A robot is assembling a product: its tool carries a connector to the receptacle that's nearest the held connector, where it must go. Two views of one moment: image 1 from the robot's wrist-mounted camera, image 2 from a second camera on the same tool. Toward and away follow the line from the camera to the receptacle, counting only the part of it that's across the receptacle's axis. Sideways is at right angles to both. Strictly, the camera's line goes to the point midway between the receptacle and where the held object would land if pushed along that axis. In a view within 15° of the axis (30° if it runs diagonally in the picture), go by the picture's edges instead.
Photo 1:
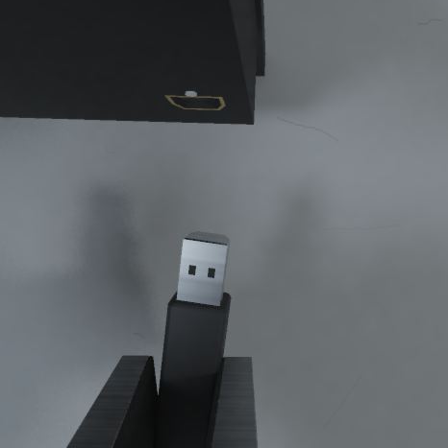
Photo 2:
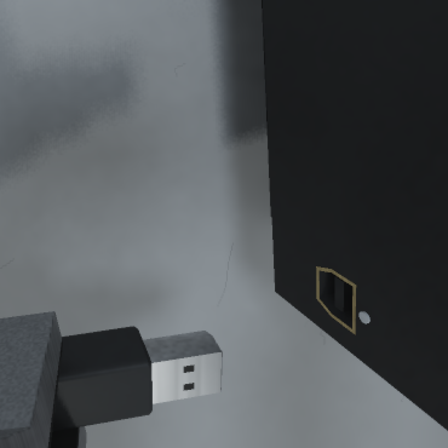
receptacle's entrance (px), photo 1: (197, 103)
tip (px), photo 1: (208, 236)
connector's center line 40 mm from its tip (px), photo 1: (185, 427)
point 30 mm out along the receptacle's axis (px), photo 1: (191, 263)
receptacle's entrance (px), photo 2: (335, 295)
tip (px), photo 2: (214, 357)
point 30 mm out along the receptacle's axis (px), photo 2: (185, 353)
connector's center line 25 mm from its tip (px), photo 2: (66, 381)
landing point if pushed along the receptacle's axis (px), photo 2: (335, 309)
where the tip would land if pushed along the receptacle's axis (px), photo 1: (213, 103)
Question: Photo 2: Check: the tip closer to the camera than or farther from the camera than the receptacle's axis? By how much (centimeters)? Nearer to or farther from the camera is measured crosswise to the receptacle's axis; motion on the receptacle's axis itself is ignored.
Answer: farther, 0.21 cm
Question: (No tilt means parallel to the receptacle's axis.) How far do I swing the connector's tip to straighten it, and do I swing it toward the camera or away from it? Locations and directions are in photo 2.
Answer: 2°, away from the camera
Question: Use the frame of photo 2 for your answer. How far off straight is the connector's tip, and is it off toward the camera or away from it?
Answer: 2°, toward the camera
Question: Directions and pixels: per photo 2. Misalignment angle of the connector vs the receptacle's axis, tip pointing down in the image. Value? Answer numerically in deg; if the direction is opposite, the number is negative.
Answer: 11
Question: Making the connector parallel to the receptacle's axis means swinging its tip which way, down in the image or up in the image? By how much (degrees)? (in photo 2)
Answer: up, 11 degrees
